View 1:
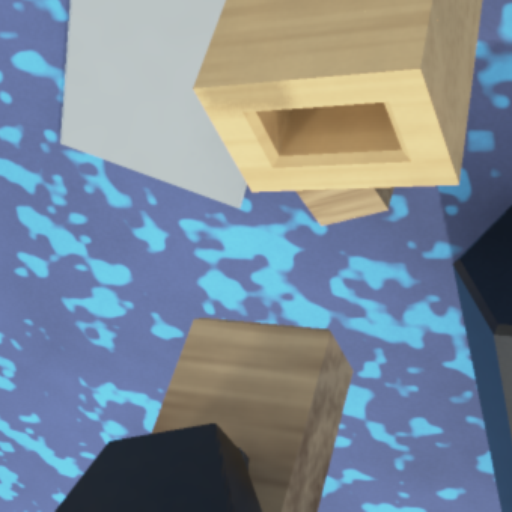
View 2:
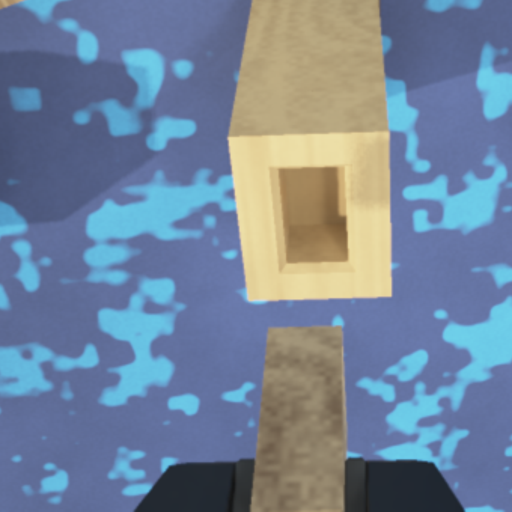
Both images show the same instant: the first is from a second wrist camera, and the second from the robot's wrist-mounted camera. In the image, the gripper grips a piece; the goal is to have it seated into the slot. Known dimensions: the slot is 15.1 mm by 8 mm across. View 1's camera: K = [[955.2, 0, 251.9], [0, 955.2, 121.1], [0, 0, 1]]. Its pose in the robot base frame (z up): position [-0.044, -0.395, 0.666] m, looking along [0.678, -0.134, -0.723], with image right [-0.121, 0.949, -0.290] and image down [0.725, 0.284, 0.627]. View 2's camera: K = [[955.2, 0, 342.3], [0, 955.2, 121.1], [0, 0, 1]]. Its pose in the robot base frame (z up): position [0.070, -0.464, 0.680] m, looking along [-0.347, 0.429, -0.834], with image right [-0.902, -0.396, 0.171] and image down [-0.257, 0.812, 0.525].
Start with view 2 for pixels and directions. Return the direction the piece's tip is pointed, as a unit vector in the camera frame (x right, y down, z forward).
[0.00, -0.48, 0.87]
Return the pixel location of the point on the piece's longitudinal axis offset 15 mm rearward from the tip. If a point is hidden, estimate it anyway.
[304, 500]
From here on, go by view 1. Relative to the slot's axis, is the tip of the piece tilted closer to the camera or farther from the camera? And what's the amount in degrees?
closer, 1 degree
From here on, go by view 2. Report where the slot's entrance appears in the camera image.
[314, 221]
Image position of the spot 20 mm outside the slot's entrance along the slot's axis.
[310, 339]
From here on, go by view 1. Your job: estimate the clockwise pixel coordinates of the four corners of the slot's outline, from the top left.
[253, 117], [382, 108], [401, 156], [277, 162]
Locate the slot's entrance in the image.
[326, 137]
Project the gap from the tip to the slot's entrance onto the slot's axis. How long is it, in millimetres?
25.5 mm
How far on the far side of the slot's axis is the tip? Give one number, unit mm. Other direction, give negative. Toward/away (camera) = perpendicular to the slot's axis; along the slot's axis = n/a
0.1
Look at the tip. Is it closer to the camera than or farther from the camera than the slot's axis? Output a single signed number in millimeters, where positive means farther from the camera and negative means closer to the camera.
0.1
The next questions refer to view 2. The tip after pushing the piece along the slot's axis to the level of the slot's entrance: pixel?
[314, 219]
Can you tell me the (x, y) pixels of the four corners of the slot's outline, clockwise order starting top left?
[277, 173], [344, 170], [348, 266], [286, 268]
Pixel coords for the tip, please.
[309, 376]
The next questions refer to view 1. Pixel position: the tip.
[274, 339]
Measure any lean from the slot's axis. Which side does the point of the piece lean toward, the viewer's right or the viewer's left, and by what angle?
The viewer's right, 3°
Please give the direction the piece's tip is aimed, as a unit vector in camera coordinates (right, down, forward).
[0.29, -0.75, 0.59]
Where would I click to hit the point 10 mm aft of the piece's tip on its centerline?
[243, 438]
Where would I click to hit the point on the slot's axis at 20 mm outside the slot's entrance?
[289, 290]
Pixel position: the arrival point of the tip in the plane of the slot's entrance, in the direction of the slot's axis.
[324, 137]
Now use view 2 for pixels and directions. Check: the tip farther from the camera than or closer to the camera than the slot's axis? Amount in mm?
closer, 0.3 mm
